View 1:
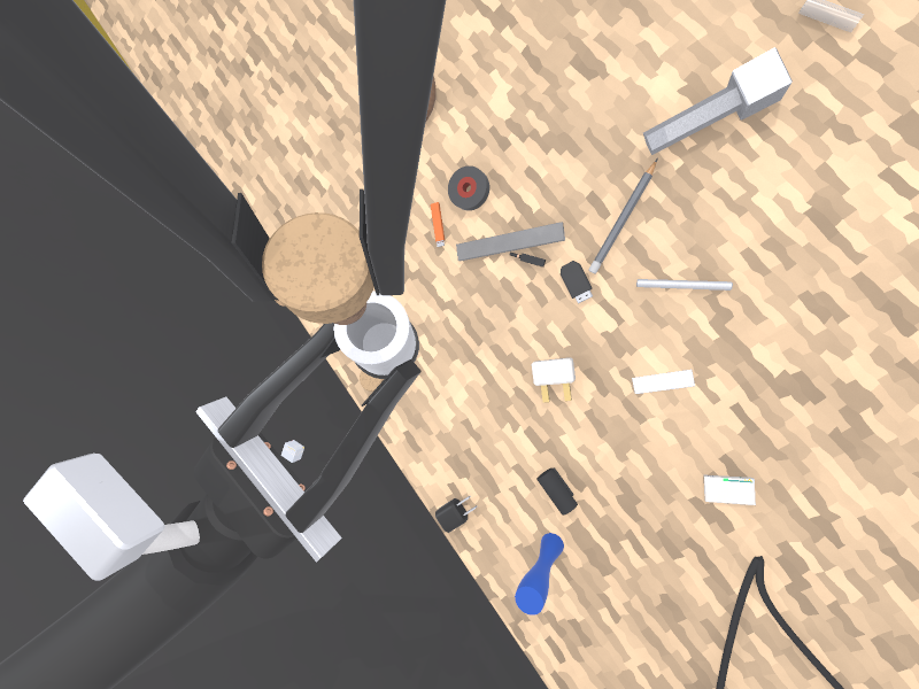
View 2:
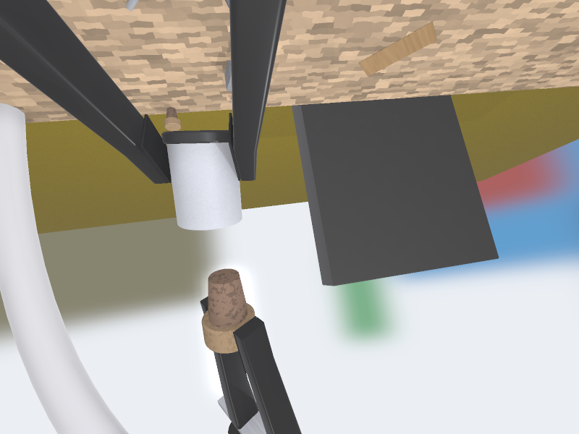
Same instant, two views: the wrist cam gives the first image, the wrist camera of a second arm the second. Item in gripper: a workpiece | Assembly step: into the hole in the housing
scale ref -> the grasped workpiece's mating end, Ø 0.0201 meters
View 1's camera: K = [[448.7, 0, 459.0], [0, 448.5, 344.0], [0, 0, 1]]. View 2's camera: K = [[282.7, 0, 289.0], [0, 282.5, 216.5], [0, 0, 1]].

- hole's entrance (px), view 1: (371, 326)
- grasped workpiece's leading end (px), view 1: (344, 303)
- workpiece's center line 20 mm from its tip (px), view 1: (330, 282)
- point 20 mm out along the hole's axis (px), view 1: (362, 314)
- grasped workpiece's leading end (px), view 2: (223, 276)
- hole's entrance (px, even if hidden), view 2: (210, 220)
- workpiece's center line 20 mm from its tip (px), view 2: (227, 309)
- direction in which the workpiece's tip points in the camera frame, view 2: [-0.03, -0.95, -0.31]
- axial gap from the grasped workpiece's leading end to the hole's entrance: 29.0 mm
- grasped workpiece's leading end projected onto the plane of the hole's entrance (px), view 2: (218, 221)
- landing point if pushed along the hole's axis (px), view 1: (360, 323)
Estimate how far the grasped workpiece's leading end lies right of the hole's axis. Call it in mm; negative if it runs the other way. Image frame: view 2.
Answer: 3.7
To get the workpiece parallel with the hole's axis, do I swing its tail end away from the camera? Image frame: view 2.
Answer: no
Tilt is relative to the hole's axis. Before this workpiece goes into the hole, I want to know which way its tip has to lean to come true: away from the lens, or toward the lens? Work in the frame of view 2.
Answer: Away from the lens
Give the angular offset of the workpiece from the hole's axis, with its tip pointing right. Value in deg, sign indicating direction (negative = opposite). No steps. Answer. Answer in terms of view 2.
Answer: -1
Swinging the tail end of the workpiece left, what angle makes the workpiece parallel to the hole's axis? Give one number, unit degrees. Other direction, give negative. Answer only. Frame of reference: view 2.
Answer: 1
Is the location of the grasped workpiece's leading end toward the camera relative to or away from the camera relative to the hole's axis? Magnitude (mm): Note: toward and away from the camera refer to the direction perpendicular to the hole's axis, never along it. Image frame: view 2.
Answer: toward, 3.1 mm
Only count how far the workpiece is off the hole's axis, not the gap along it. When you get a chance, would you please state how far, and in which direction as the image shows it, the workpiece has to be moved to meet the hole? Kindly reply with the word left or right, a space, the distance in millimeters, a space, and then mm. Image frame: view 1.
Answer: right 4.6 mm
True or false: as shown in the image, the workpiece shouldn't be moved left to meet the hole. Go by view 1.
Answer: True
